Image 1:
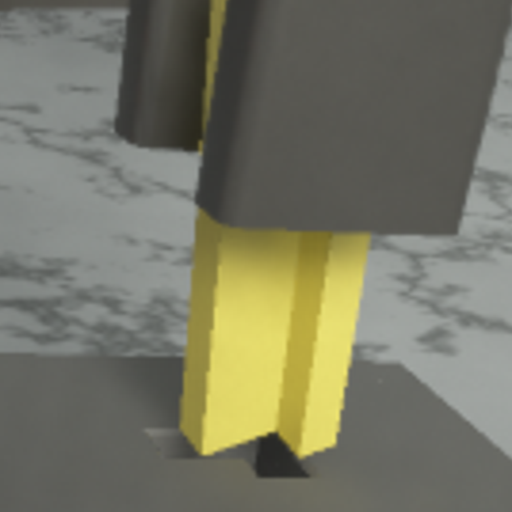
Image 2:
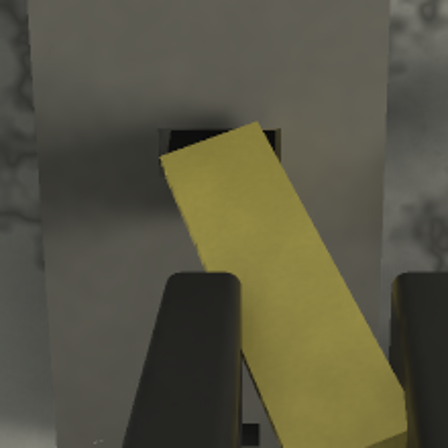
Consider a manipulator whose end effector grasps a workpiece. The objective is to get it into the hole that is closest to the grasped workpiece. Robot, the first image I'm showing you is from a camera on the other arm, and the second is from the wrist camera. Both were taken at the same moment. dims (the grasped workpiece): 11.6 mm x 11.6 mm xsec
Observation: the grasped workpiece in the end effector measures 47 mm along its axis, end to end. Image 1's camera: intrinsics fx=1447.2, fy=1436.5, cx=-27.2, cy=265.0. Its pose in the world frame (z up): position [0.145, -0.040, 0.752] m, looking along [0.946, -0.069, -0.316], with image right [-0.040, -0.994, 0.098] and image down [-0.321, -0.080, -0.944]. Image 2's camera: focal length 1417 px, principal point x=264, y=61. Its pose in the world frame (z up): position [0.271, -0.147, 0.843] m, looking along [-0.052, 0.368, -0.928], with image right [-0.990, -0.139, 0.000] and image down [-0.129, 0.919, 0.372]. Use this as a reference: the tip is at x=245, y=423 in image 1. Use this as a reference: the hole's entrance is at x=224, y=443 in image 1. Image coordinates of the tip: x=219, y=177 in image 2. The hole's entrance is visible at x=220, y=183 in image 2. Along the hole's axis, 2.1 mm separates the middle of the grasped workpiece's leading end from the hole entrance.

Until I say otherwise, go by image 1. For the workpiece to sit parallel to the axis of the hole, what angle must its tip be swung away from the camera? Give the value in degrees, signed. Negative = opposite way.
-21
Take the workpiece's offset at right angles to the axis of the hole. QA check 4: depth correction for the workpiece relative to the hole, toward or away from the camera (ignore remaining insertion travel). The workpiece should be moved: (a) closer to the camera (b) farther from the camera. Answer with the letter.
a
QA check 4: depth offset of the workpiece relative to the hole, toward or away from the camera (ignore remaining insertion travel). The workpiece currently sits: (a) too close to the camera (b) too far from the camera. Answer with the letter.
b
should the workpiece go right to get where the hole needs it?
no
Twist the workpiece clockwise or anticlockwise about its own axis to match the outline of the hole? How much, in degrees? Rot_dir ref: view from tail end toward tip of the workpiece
Clockwise, 14 degrees
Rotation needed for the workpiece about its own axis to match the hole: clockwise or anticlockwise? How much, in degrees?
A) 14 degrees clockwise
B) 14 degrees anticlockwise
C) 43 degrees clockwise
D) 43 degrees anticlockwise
A
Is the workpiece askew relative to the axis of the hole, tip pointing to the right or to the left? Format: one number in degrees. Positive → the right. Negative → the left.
3
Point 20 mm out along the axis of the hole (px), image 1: x=258, y=239
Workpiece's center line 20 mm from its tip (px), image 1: x=265, y=252
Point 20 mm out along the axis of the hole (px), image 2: x=214, y=271
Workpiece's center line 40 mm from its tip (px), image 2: x=341, y=433
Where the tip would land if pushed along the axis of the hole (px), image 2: x=220, y=169
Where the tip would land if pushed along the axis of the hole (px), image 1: x=242, y=443
